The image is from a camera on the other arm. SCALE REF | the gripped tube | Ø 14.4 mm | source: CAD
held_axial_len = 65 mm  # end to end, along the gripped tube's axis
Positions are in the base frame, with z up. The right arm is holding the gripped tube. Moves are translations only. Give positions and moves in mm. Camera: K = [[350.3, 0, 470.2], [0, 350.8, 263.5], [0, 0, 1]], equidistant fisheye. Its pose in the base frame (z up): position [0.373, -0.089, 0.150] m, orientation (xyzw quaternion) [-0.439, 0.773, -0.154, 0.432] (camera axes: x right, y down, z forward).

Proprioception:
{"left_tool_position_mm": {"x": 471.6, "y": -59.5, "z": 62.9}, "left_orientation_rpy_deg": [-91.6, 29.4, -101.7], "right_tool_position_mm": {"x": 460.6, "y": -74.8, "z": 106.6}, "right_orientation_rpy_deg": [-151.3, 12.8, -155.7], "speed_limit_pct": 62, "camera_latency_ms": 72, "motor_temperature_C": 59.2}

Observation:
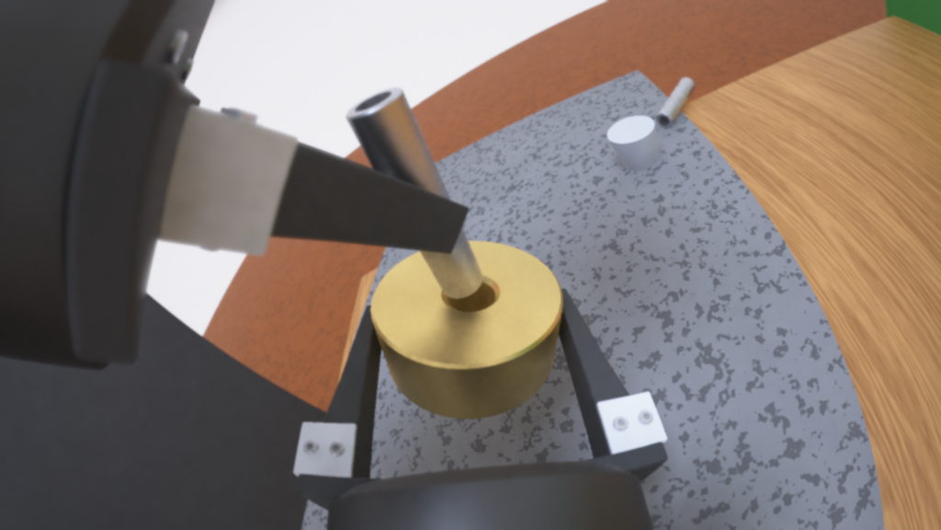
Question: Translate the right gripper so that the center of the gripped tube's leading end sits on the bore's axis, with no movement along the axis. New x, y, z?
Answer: {"x": 461.9, "y": -77.3, "z": 105.1}
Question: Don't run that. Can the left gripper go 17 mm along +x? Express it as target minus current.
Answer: {"x": 17.0, "y": 0.0, "z": 0.0}
